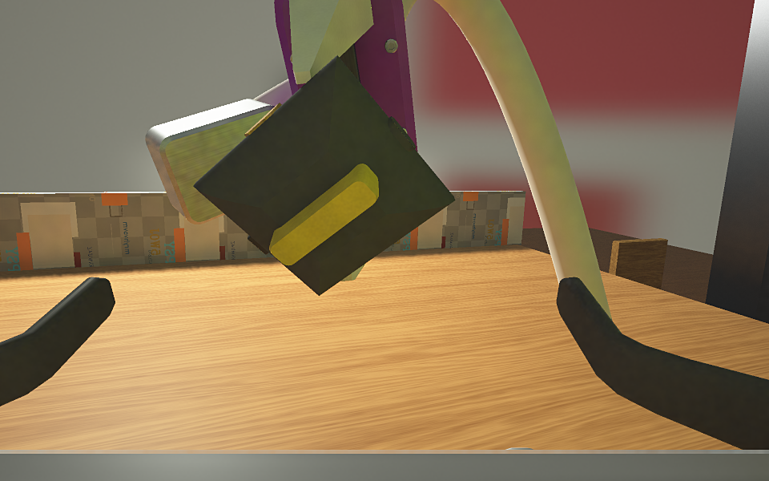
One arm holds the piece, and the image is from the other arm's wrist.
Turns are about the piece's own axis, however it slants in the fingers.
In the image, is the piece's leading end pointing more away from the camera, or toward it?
toward

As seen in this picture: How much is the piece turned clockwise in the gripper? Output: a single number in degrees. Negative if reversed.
-31.6

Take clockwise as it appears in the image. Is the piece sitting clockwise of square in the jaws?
no
